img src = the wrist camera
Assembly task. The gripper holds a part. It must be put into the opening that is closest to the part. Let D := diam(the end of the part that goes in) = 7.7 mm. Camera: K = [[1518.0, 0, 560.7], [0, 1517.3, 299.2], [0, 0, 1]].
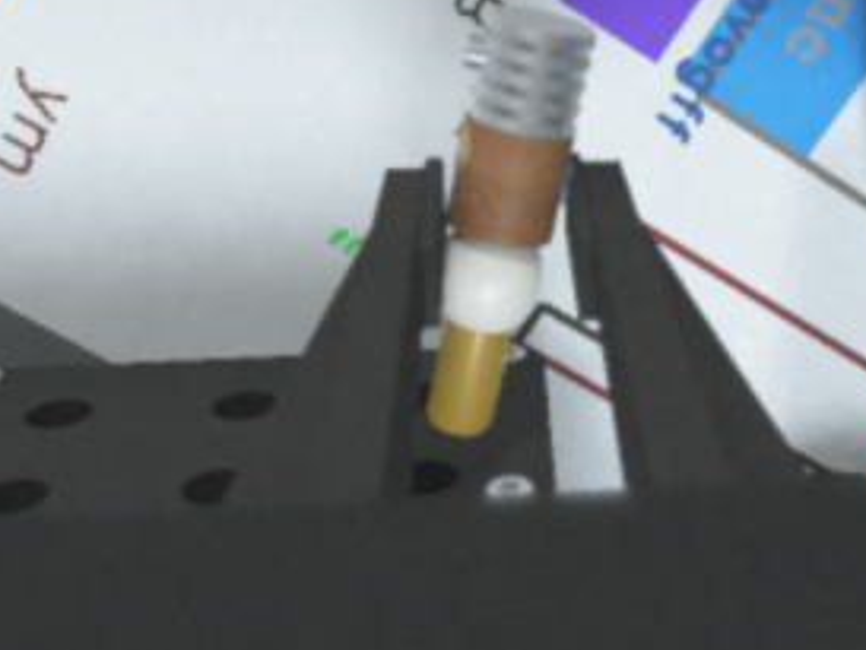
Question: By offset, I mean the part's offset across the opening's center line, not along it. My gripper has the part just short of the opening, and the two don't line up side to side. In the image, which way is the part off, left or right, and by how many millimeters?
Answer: Right, 5 mm
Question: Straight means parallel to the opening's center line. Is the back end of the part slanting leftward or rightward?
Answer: It slants rightward.
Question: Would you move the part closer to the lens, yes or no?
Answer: No
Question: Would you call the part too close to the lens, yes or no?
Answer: Yes
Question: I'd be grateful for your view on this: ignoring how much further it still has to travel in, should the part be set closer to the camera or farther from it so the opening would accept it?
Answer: farther
